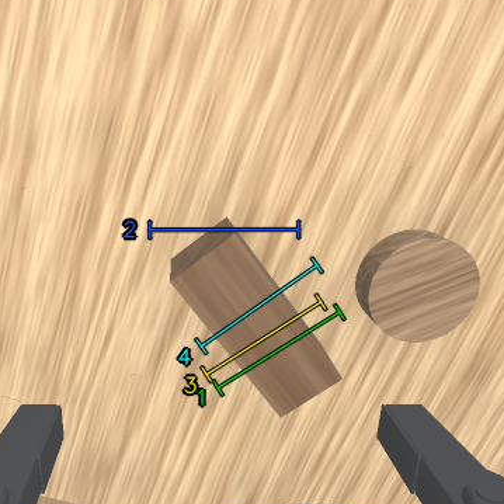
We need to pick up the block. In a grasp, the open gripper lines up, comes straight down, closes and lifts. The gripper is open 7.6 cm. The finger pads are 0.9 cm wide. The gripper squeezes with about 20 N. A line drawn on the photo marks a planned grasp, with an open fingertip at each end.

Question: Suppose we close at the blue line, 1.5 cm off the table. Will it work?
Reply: No
